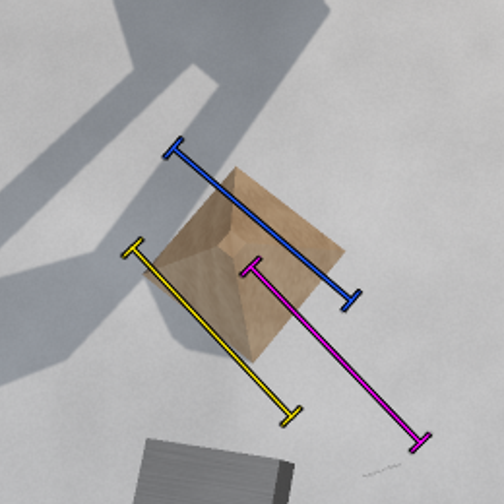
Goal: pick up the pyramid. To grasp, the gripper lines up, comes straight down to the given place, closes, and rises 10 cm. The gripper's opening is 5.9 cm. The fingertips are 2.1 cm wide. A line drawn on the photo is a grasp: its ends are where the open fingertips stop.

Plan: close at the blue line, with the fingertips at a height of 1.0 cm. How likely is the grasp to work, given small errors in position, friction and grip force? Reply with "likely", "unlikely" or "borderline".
unlikely
